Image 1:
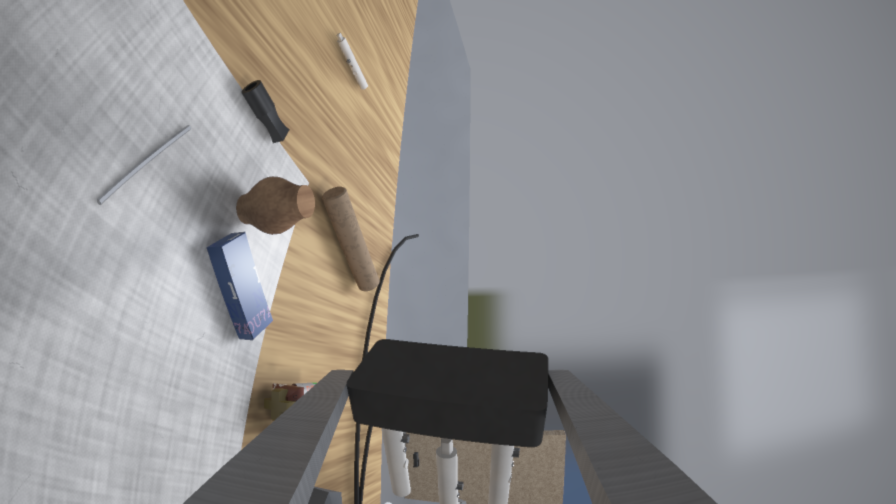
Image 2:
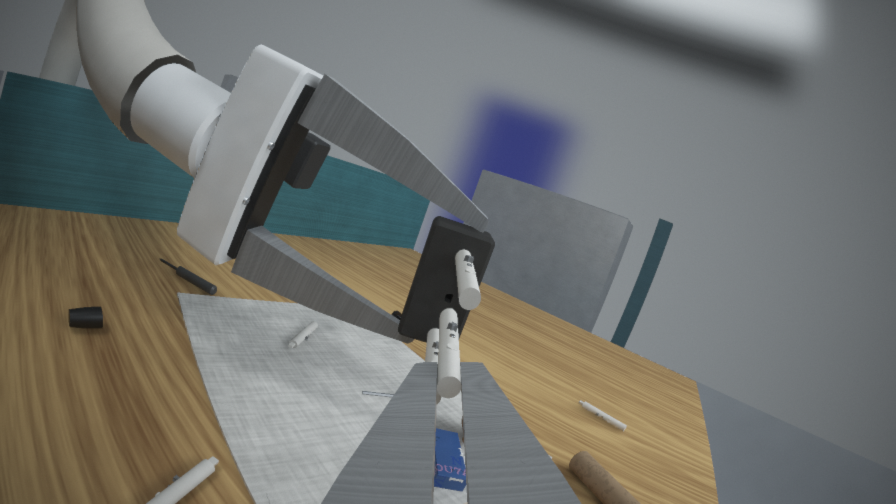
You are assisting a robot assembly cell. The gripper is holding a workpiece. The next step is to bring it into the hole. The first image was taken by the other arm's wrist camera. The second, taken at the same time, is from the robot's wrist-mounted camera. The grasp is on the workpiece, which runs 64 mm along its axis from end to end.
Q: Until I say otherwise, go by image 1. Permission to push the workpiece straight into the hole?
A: Yes. It's lined up and straight, so push it straight in.
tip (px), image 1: (446, 440)
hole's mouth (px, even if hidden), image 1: (444, 404)
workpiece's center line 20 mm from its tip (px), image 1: (447, 473)
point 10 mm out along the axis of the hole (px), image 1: (445, 424)
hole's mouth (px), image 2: (448, 298)
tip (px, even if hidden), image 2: (448, 312)
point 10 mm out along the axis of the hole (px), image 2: (448, 305)
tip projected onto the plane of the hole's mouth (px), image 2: (448, 297)
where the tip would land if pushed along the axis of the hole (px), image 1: (444, 404)
